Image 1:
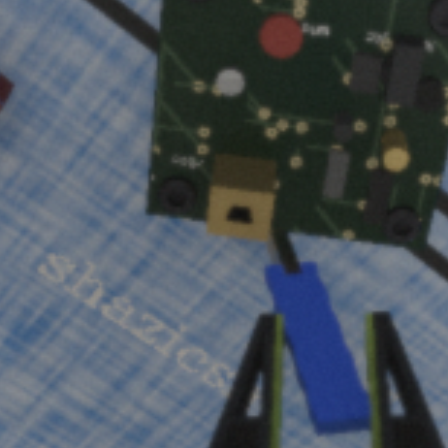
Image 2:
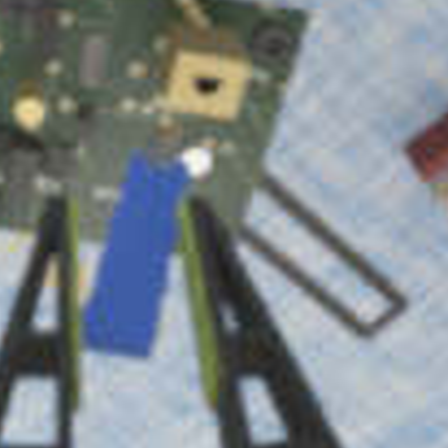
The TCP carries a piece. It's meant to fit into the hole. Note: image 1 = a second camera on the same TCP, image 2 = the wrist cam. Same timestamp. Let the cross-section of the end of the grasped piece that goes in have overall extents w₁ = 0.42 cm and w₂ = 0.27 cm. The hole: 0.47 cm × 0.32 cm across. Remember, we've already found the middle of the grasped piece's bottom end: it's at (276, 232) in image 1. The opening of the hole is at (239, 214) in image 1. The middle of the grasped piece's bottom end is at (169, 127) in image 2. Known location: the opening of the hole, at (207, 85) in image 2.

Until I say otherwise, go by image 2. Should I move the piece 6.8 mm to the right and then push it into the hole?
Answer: Not yet. Tilt the piece's rear end 11° to the right and 5° away from the viewer, pivoting on its leading end. Twist it 7° clockwise, as seen from its rear end. Then make that move, and guide it straight in.
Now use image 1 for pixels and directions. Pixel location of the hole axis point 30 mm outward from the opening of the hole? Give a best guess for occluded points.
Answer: (229, 314)
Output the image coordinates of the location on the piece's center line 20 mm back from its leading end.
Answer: (301, 303)
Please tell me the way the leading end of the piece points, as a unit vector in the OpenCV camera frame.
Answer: [-0.18, -0.62, 0.77]
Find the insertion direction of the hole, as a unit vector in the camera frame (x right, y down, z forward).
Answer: [0.03, -0.61, 0.79]
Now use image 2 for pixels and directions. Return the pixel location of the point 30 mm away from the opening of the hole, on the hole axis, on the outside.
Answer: (239, 197)
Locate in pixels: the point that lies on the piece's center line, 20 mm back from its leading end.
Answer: (151, 201)
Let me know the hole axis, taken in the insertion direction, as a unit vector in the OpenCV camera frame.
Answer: [0.01, -0.48, 0.88]
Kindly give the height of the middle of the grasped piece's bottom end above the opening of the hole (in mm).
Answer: 9.5 mm
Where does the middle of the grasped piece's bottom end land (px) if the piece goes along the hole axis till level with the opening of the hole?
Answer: (162, 96)
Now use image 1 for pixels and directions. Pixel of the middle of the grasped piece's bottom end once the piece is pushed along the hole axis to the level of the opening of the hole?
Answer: (278, 204)
